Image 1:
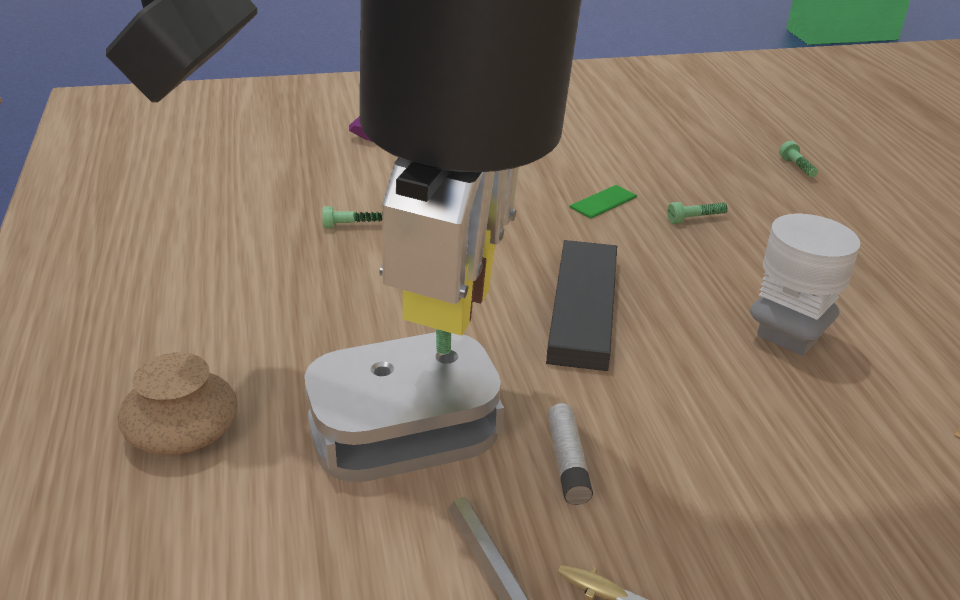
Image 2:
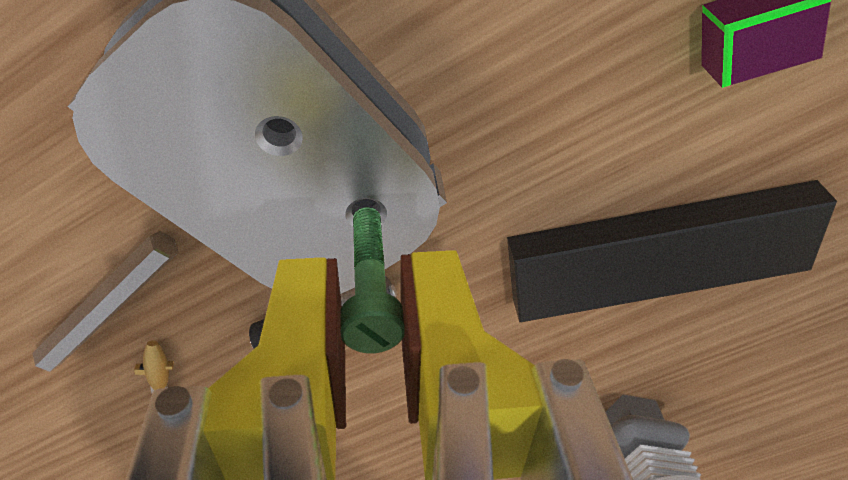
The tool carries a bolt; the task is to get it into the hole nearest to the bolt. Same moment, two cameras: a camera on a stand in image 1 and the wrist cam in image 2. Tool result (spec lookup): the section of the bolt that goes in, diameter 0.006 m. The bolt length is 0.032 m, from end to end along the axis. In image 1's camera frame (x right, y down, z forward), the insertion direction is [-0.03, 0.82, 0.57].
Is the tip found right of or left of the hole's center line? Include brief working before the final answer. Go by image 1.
Tip at (443, 349), hole at (446, 356)
Gap along the axis ≈ 2.8 mm
Pushed straight in, it lands at (443, 355)
Its miss has a component of 3.2 px left
Scale that way ≈ 2.56 px/mm
Offset = 3.2 / 2.56 = 1.2 mm
So: Left
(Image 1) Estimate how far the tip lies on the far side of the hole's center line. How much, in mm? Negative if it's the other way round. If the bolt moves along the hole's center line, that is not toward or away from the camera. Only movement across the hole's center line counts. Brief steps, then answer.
Image 1: tip at (443, 349), hole at (446, 356)
Image 2: tip at (366, 217), hole at (366, 214)
Let g be the gap along the axis, d the offset away from image 1's camera, and s the offset to the right in image 1
s ≈ -1.3 mm
In image 1 it looks 2.5 mm out along the axis: 0.78 g + 0.62 d = 2.5
In image 2 it looks 0.1 mm across the axis (right is positive): 0.94 d + 0.35 s = 0.1
Solving: g = 2.7 mm, d = 0.6 mm
So: 0.6
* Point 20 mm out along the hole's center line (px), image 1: (447, 315)
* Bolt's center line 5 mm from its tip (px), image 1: (443, 339)
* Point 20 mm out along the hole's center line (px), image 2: (369, 280)
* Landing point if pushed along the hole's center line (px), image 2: (366, 209)
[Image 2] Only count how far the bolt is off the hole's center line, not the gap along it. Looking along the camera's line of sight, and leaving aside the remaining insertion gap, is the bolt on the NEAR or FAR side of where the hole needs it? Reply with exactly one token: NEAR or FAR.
NEAR
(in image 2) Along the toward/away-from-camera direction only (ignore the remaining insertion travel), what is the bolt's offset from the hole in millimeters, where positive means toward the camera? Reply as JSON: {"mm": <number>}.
{"mm": 1.4}
